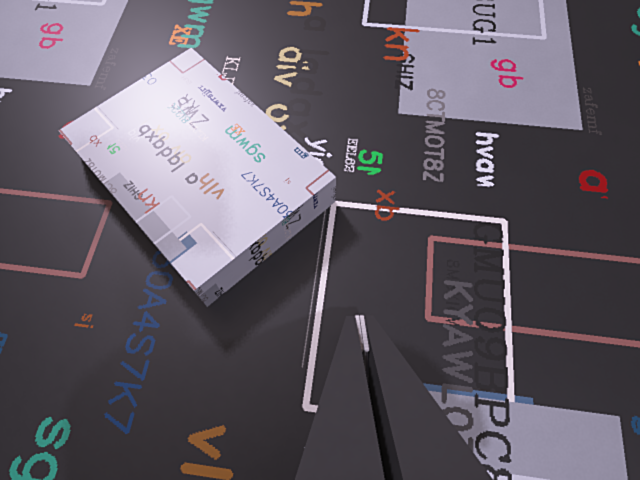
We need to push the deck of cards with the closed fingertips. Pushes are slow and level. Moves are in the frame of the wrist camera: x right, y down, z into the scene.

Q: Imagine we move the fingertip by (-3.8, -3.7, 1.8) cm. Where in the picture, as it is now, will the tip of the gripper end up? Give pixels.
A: (255, 223)

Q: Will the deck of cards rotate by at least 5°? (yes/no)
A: no

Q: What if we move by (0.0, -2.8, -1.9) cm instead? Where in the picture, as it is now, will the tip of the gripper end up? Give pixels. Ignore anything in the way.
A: (364, 249)

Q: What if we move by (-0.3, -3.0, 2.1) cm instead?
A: (345, 241)

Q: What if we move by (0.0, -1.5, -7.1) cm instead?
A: (389, 323)
